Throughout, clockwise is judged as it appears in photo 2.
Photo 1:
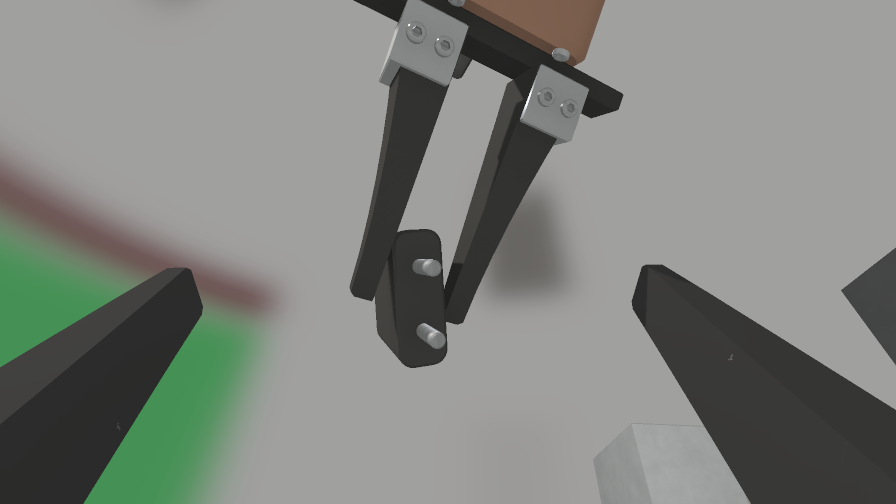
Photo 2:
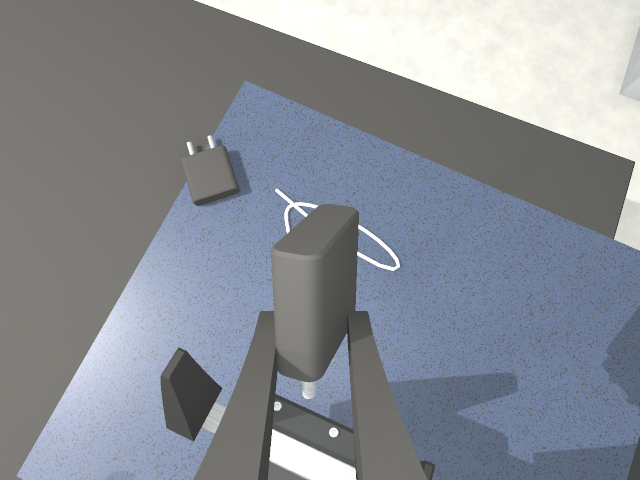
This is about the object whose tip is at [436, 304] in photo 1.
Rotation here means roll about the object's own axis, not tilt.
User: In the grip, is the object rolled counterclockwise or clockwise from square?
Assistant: Clockwise
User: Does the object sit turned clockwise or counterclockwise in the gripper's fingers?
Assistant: Clockwise
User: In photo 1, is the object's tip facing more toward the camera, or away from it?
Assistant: Toward
